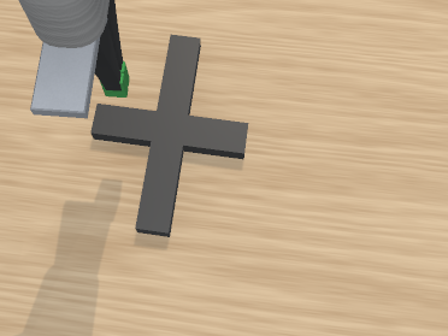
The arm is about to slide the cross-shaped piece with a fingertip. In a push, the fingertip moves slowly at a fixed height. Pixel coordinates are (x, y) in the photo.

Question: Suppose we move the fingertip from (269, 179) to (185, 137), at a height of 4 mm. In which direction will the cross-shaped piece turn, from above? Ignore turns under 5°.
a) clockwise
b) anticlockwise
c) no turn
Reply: b
